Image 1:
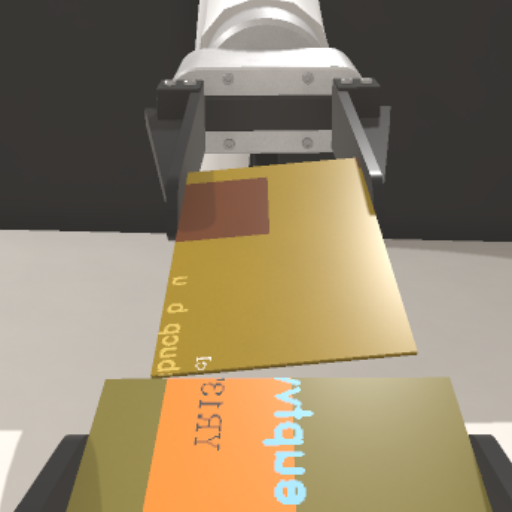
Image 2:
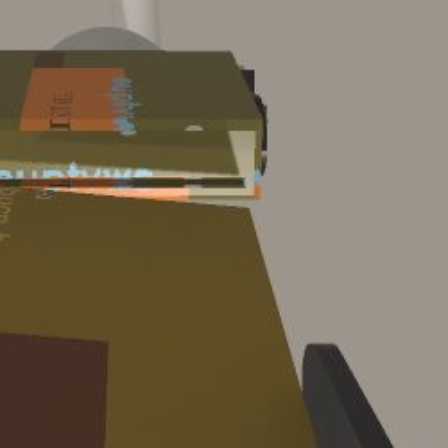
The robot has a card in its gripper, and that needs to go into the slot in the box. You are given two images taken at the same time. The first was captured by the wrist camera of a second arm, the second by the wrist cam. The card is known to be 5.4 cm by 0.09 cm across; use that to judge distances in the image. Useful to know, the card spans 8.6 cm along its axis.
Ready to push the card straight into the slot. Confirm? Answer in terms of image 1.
Not yet. Turn the card 5 degrees counterclockwise, as seen from its back end. Then slide it straight in.
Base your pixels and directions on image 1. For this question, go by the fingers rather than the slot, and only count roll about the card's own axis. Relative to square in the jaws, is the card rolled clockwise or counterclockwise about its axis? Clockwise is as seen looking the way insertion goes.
Clockwise
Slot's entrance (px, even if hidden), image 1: (283, 390)
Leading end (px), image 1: (284, 365)
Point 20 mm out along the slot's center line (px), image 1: (282, 320)
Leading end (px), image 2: (122, 197)
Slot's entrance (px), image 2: (120, 183)
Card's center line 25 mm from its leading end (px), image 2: (121, 264)
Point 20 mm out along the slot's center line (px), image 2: (121, 231)
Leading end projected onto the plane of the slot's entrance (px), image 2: (121, 183)
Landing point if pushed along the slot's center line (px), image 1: (284, 390)
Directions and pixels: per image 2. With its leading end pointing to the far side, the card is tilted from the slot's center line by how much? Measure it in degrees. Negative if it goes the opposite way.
0
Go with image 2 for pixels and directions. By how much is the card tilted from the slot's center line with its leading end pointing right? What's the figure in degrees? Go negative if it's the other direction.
1
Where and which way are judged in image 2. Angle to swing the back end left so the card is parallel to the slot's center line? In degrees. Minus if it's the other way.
-1
